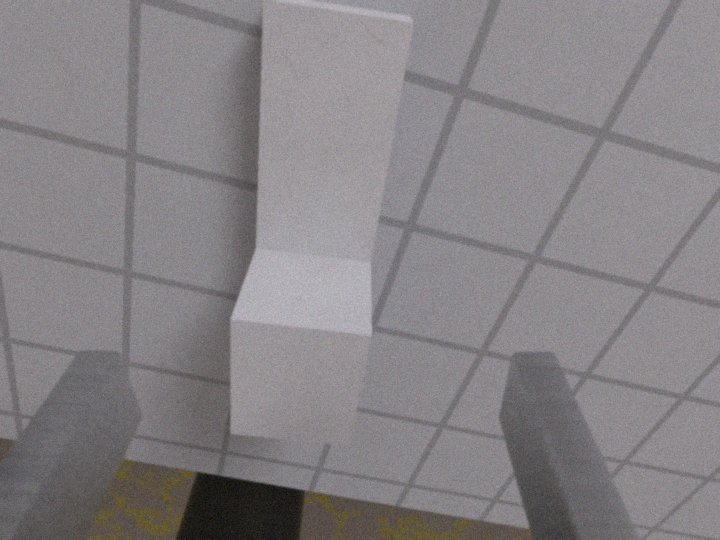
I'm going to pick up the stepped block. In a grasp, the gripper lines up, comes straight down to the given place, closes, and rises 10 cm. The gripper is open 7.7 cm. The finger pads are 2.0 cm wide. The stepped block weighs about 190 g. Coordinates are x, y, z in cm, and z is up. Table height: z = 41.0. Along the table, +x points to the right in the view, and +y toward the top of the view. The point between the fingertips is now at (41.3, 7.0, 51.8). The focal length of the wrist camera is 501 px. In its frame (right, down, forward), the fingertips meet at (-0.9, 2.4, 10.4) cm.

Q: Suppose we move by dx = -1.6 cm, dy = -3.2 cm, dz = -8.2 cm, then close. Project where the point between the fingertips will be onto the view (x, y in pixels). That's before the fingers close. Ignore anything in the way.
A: (297, 284)

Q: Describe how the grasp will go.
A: It's held firmly, and lifts cleanly.

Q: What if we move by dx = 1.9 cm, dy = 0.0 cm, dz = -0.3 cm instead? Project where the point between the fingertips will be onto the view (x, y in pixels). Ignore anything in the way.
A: (408, 375)
